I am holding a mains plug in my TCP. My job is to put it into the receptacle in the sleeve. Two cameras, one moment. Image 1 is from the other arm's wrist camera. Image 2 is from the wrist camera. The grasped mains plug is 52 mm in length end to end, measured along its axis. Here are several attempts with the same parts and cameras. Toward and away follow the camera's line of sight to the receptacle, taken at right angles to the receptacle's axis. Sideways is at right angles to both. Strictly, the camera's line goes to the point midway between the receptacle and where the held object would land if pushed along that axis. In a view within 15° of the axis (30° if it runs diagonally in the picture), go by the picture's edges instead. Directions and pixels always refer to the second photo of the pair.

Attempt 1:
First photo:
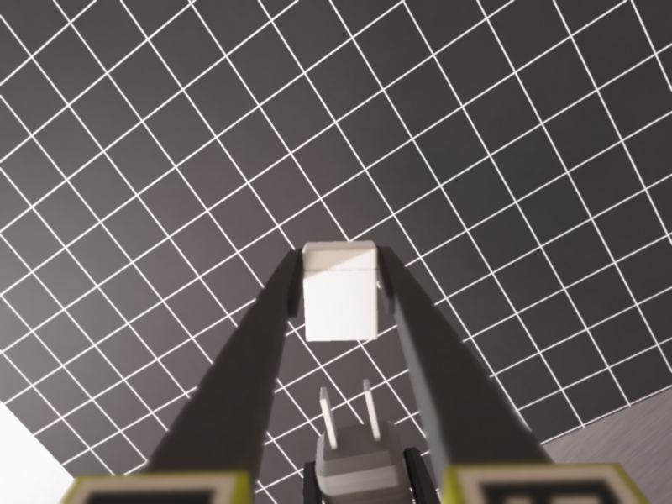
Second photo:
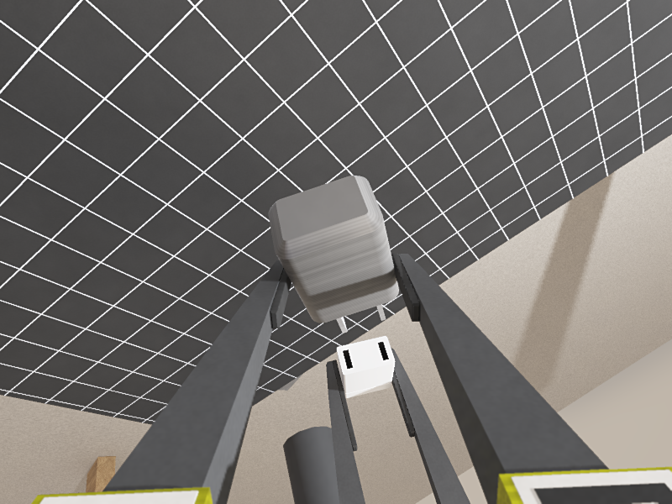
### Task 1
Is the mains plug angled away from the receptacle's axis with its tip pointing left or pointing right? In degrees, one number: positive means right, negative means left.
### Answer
11

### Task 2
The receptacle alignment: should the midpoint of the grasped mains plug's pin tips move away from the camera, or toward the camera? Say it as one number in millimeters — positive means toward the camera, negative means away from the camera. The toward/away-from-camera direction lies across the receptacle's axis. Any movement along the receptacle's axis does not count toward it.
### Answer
4

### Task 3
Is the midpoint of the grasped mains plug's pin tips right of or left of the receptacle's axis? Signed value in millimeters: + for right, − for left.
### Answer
-1

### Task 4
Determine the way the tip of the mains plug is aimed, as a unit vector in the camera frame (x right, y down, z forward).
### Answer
[0.23, 0.60, 0.77]

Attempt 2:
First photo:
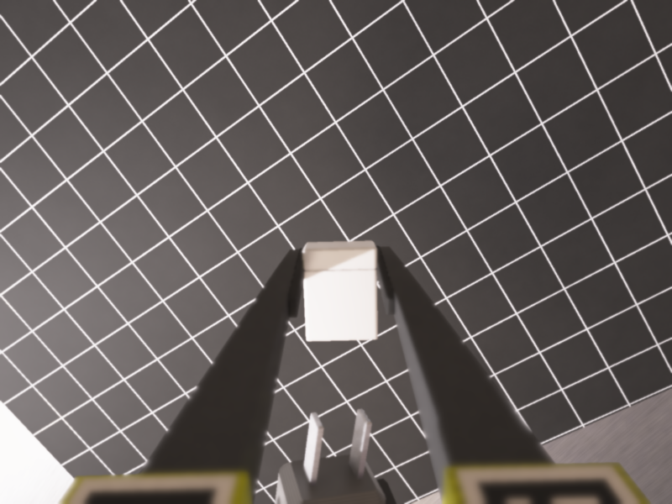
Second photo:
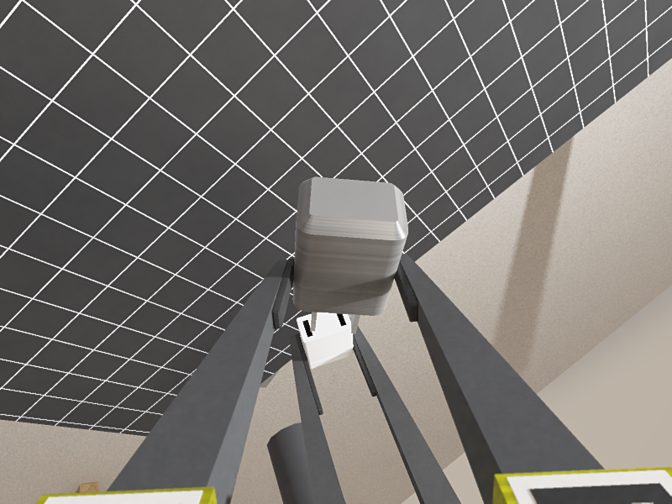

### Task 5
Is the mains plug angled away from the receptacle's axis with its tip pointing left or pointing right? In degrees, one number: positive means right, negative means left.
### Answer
-8

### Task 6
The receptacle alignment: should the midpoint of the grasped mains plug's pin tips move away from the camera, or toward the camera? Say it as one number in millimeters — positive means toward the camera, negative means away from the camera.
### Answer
-11

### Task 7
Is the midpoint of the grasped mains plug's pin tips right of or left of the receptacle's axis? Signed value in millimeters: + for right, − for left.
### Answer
3

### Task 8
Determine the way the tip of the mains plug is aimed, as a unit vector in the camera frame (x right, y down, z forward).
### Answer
[-0.09, 0.67, 0.73]

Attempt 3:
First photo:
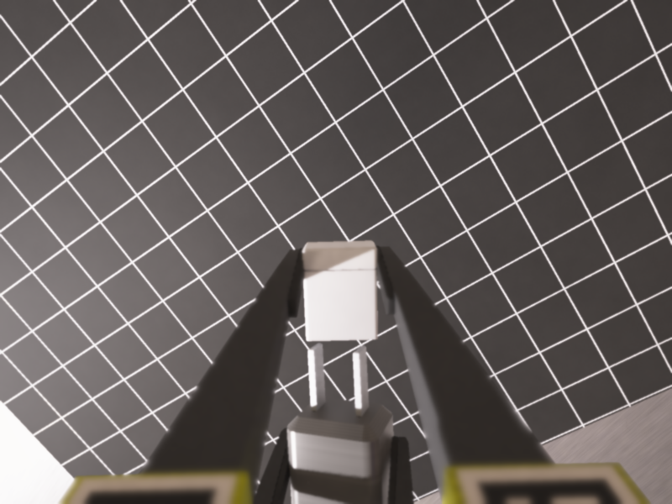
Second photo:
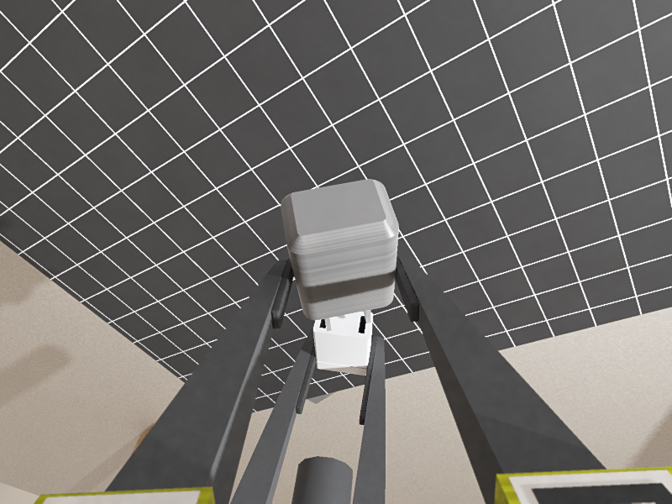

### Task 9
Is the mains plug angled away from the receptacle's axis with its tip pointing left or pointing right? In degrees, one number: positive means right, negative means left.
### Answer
2

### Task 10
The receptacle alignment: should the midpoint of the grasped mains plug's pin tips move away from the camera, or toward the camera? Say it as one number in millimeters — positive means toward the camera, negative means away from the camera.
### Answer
-1

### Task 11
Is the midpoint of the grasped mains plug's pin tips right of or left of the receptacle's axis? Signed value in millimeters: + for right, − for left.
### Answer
1

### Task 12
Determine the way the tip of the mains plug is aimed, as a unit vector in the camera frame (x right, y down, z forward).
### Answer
[0.06, 0.61, 0.79]

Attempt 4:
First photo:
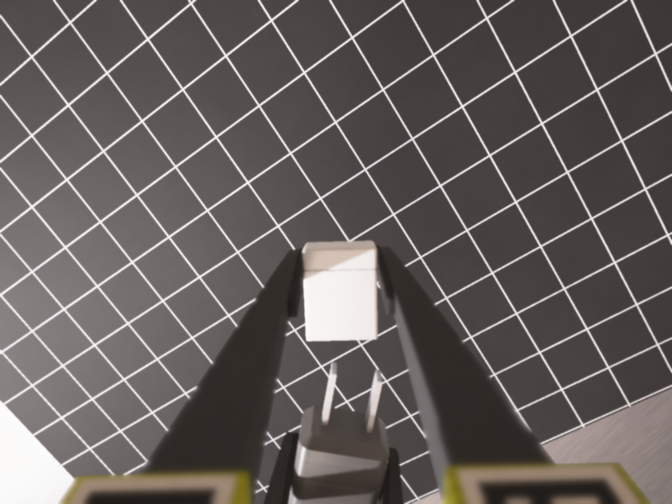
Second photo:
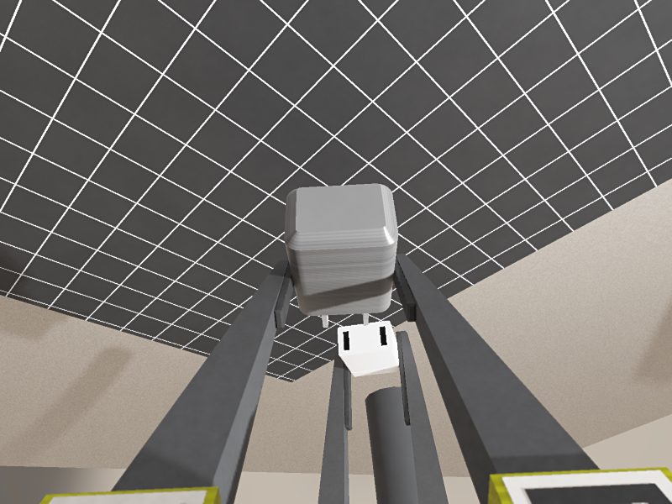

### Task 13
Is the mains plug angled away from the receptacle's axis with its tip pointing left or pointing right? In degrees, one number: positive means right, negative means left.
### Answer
-12

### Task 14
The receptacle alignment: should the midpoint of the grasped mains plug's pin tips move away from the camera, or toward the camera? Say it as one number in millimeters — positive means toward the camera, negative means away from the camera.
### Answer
4

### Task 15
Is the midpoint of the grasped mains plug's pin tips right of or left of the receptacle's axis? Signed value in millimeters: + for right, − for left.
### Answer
-3

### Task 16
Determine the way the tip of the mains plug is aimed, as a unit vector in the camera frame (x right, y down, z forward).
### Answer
[0.04, 0.60, 0.80]
